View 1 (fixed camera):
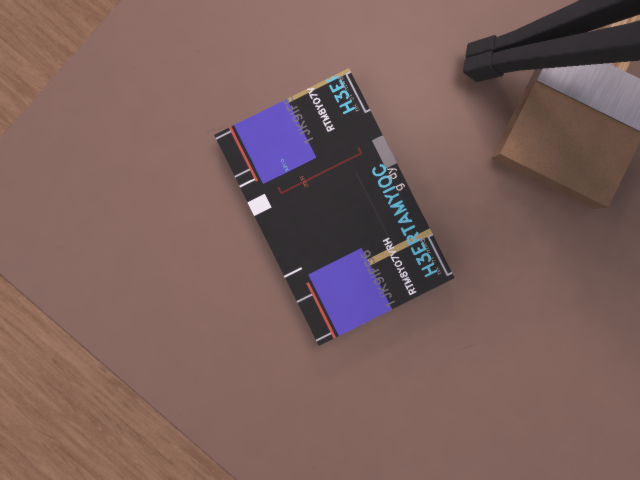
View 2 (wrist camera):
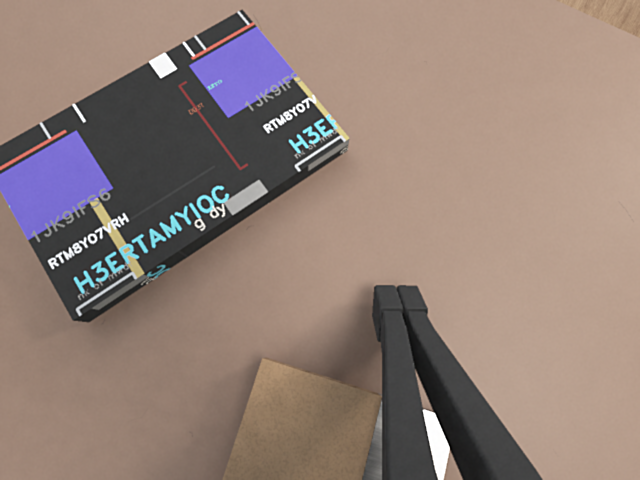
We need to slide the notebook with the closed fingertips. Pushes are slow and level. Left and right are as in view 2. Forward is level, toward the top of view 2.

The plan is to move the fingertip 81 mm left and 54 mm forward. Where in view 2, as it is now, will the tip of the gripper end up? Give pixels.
(199, 174)

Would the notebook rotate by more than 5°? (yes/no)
no
